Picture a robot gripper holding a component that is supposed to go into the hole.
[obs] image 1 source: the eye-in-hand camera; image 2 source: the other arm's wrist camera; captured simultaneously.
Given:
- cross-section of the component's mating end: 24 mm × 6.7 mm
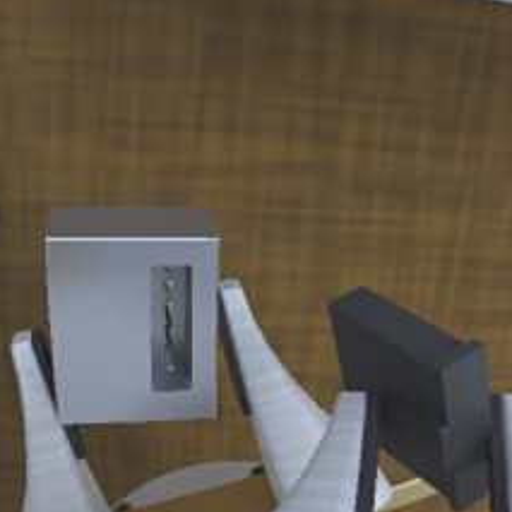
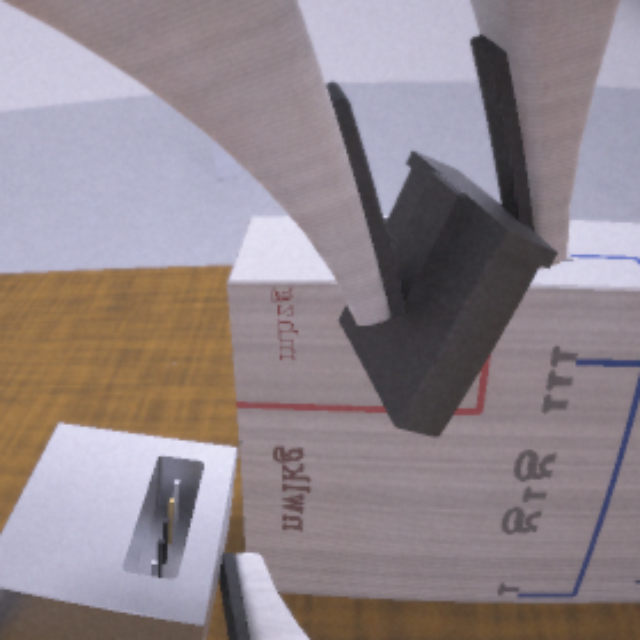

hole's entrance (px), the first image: (171, 330)
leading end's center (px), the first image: (357, 359)
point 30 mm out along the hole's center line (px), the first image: (193, 430)
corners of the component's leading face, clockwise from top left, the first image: (326, 302), (363, 283), (385, 409), (352, 428)
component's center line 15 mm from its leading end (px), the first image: (420, 402)
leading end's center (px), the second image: (384, 375)
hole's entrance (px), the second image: (166, 512)
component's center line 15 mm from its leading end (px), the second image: (440, 272)
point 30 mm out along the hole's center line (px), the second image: (175, 318)
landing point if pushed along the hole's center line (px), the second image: (353, 510)
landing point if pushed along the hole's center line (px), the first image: (318, 297)
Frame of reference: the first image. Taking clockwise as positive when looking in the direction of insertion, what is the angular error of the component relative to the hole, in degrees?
-15°
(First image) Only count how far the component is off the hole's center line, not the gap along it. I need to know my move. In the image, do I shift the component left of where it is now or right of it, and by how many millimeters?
Left of it, 26.2 mm
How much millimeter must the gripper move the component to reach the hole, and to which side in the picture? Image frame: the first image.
26.2 mm to the left
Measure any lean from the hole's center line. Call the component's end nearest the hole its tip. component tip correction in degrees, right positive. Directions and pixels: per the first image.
17
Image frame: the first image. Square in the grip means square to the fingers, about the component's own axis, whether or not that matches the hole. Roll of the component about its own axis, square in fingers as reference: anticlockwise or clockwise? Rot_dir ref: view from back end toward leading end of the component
anticlockwise
